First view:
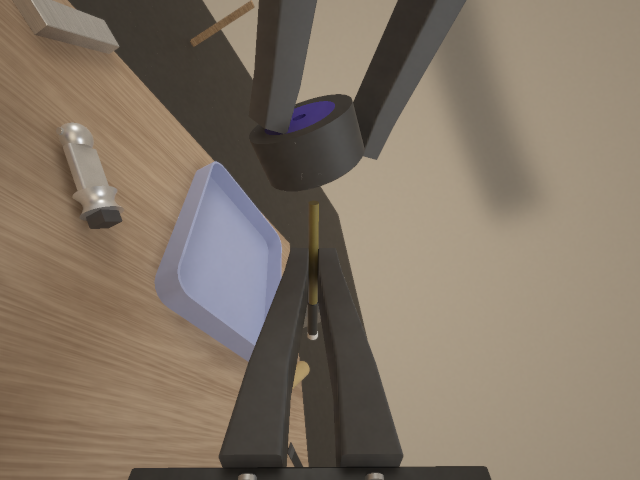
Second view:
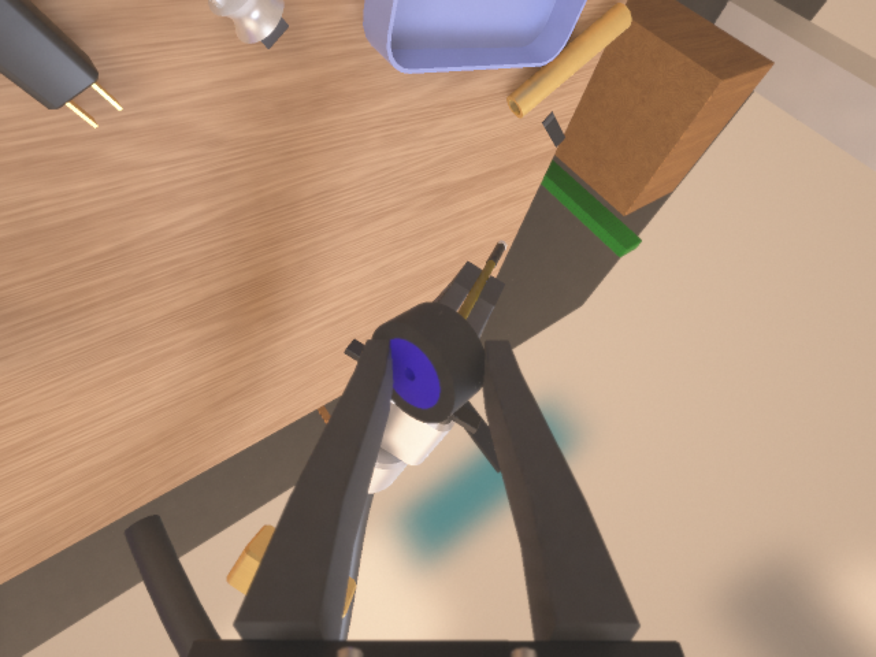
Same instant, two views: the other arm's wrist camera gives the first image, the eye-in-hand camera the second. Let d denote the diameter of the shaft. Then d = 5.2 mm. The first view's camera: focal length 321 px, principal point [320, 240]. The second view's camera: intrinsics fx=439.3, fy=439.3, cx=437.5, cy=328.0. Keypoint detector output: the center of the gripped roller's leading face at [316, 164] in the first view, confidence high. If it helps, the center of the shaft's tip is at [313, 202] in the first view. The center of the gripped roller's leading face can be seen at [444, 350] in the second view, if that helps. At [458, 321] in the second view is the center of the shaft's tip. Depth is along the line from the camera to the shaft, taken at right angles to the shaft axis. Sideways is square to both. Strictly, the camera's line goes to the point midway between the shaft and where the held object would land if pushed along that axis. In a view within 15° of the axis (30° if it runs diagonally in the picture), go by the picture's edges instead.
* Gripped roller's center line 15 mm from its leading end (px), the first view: [304, 132]
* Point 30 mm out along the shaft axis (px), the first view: [314, 140]
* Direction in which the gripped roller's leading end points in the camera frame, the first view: [0.31, 0.74, 0.59]
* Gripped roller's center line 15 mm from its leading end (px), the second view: [420, 366]
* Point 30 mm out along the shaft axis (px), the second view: [437, 359]
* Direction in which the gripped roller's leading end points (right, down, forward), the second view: [0.64, -0.40, 0.66]
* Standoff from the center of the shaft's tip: 20.0 mm
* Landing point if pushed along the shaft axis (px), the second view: [458, 325]
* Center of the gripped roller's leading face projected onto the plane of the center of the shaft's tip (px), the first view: [315, 204]
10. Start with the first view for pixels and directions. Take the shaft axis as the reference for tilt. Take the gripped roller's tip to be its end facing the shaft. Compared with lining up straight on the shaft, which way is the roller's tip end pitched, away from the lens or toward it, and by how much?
Away from the lens, 7°
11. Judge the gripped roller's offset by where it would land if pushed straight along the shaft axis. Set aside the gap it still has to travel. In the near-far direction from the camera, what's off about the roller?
It's too near the camera.
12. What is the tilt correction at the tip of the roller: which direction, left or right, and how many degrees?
Left, 19°
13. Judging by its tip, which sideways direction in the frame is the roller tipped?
Right
